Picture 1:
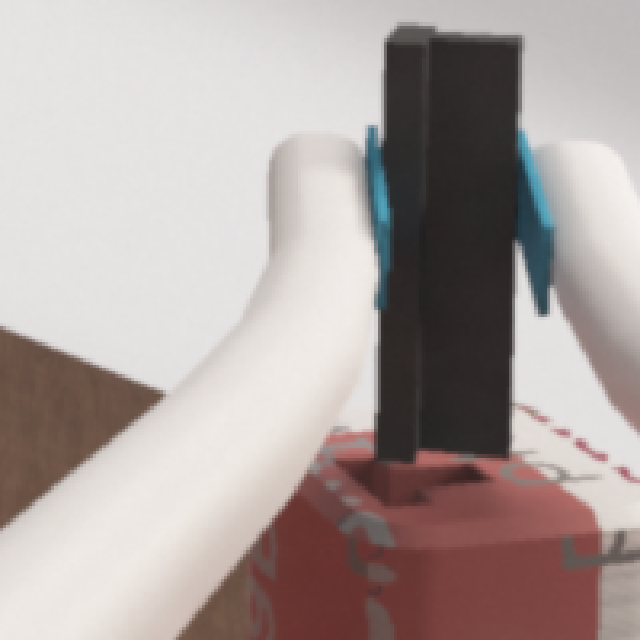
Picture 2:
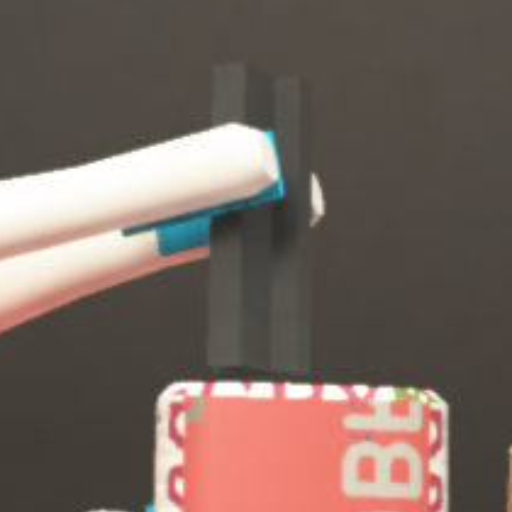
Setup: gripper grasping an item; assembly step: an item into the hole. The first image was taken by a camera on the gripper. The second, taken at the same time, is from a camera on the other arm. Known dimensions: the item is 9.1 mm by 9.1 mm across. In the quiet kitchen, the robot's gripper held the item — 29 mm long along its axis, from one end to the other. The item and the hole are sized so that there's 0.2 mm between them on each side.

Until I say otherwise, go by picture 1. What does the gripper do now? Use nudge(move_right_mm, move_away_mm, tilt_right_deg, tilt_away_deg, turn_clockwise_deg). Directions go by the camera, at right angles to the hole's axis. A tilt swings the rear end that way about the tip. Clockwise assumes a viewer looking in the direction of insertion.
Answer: nudge(-1.7, 0.6, 0, 0, -31)
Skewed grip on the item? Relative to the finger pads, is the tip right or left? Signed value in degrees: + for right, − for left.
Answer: 0
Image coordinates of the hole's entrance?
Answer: x=420, y=476
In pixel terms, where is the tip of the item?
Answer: x=445, y=445
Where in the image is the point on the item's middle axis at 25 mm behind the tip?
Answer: x=454, y=98
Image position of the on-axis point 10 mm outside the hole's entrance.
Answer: x=424, y=339
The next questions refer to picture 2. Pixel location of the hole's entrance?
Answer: x=258, y=399
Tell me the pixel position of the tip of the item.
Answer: x=246, y=370
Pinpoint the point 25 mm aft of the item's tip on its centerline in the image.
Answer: x=250, y=119
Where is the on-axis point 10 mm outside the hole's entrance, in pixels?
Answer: x=259, y=297
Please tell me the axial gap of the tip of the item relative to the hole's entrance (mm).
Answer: 2.6 mm
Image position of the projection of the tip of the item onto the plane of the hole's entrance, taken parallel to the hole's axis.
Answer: x=245, y=397
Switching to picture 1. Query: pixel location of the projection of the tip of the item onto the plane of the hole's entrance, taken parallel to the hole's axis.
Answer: x=444, y=481
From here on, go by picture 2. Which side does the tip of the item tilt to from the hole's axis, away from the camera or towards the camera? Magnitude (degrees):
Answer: 0 degrees
